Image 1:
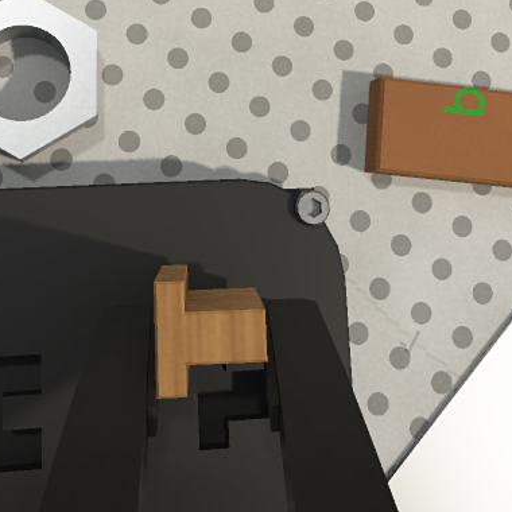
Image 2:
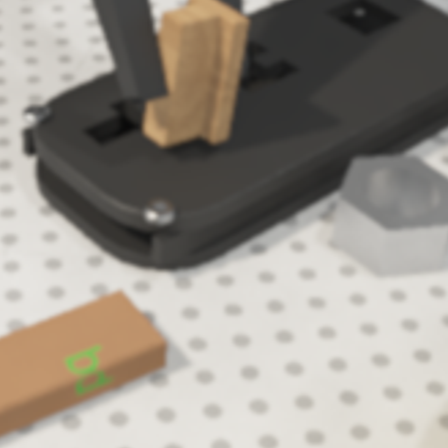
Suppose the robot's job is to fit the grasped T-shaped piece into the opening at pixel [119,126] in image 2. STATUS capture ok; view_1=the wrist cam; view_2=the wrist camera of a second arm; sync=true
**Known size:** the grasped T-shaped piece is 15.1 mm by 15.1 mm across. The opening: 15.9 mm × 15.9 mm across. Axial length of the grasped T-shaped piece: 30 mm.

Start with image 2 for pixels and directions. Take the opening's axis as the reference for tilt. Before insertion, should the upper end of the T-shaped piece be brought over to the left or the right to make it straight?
left

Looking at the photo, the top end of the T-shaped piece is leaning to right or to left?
right

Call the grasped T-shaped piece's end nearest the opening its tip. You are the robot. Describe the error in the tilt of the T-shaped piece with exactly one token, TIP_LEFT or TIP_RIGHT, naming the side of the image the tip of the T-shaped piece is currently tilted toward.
TIP_LEFT

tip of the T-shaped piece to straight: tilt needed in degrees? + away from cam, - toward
+6°

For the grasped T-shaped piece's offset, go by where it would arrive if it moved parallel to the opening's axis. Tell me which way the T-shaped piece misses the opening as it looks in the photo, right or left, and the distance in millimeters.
Right, 14 millimeters

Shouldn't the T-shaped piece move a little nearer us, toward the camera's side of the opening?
No
